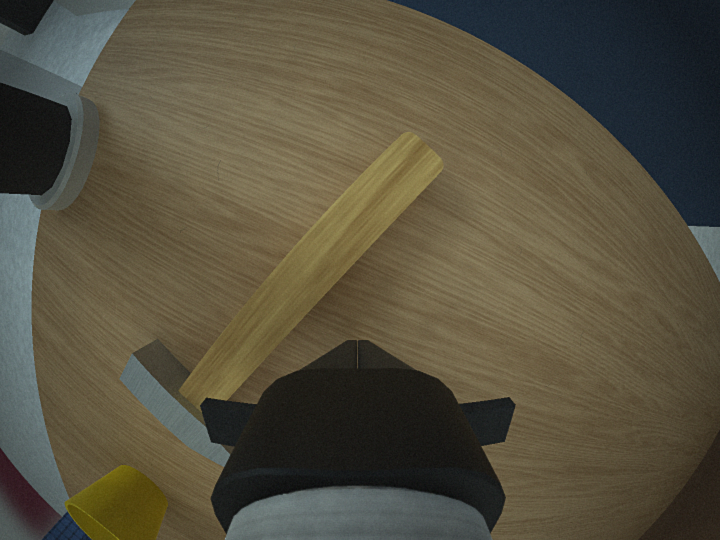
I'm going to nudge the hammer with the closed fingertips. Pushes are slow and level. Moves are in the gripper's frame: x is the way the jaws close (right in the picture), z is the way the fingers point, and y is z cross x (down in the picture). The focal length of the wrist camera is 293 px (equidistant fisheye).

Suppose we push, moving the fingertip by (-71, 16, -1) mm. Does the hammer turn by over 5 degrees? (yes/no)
yes
